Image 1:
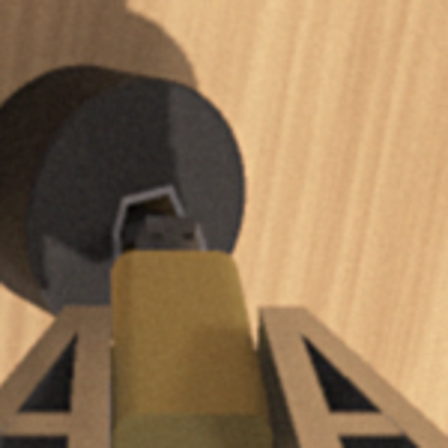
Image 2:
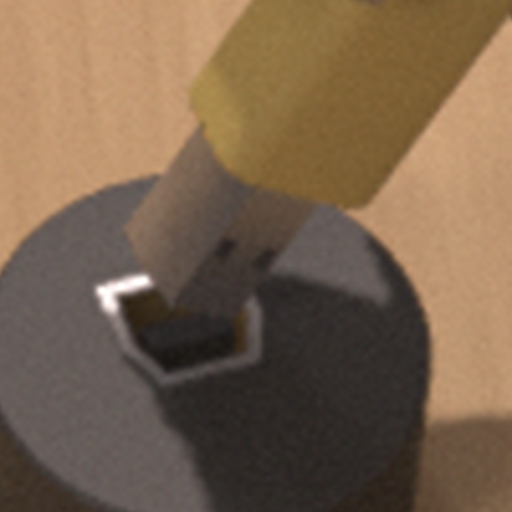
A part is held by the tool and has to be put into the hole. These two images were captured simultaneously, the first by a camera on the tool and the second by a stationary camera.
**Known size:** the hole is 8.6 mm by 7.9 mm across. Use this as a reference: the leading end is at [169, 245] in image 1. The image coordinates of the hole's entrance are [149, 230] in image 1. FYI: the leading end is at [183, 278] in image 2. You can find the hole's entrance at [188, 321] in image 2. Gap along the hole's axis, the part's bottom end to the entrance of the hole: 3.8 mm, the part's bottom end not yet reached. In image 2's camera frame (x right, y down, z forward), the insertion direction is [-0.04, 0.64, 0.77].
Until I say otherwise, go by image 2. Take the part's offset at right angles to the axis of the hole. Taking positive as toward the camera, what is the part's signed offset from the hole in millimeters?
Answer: -0.8 mm

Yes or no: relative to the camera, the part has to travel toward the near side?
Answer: Yes

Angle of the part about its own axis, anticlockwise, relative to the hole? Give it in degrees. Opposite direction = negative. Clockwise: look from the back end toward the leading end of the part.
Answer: -3

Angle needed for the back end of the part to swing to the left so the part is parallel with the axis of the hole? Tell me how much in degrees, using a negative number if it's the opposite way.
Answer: 28

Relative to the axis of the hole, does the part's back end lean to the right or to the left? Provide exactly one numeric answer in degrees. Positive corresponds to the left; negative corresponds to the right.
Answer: -28

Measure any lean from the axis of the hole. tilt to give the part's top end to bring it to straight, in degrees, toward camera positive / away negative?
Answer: +20°

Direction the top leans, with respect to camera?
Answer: Away from the camera.
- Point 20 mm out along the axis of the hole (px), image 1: [258, 272]
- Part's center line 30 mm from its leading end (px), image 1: [183, 379]
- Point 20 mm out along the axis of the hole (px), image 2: [199, 138]
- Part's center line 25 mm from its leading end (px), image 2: [377, 10]
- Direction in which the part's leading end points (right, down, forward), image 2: [-0.52, 0.73, 0.44]
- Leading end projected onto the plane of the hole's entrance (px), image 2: [181, 311]
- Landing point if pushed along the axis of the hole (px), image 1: [151, 237]

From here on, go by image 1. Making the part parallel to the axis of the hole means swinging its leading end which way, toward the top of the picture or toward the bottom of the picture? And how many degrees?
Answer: Down, 22°

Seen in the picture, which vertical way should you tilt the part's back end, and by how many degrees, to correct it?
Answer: Up, 22°
